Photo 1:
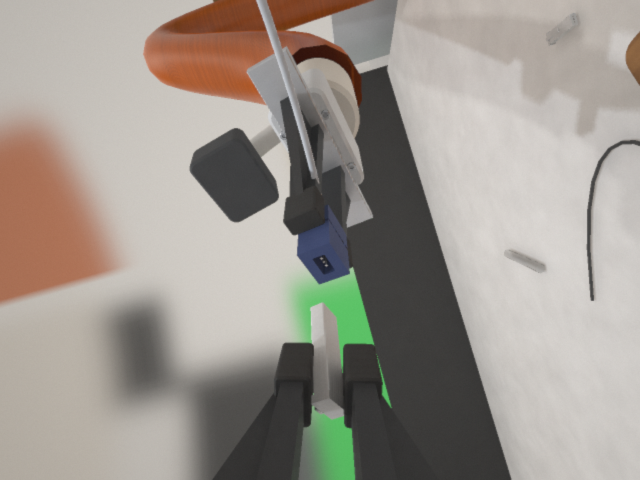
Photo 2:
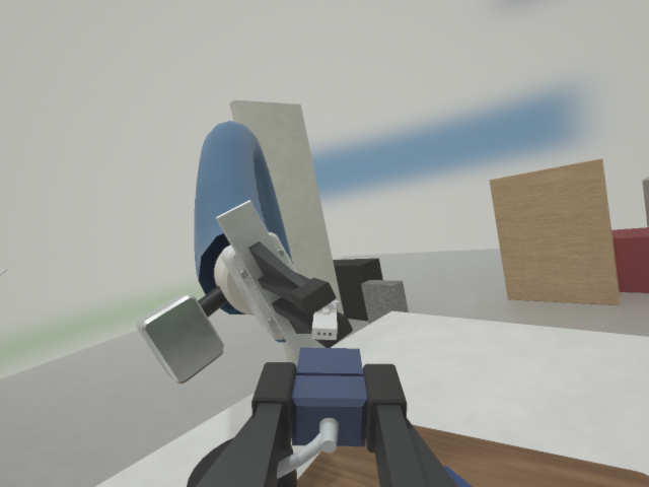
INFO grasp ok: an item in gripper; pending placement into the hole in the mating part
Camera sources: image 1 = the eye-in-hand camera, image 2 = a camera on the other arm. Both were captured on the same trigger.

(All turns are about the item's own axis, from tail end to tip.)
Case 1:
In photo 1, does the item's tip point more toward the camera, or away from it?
Away

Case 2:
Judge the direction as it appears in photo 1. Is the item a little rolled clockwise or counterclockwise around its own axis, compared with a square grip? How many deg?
Counterclockwise, 29°
